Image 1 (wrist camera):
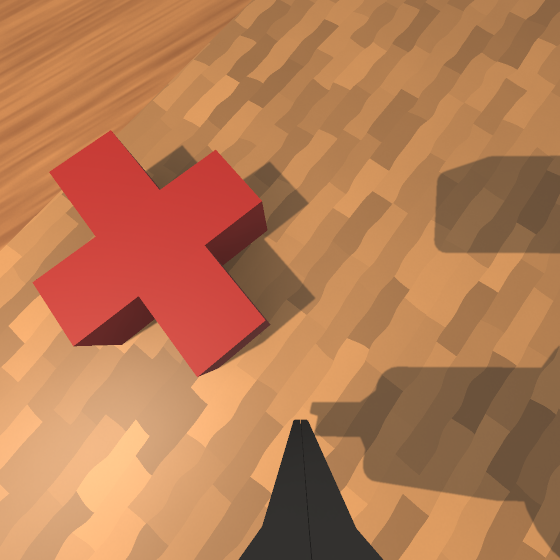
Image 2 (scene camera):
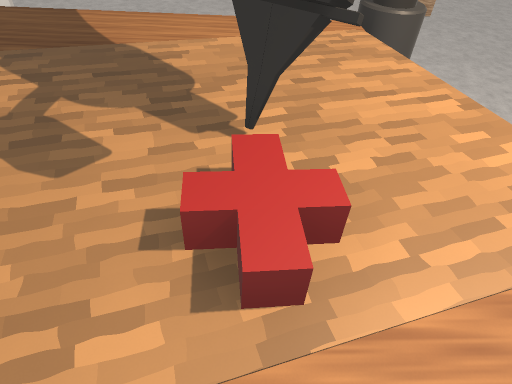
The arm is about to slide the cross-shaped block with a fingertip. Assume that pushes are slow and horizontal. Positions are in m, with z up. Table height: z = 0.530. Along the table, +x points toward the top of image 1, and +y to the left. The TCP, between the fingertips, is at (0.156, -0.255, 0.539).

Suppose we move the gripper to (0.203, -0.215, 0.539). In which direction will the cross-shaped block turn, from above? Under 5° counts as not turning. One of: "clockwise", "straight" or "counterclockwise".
straight

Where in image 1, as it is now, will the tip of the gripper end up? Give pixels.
(199, 296)

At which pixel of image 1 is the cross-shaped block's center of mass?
(166, 252)

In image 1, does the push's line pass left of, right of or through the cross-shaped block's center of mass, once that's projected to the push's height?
Through it
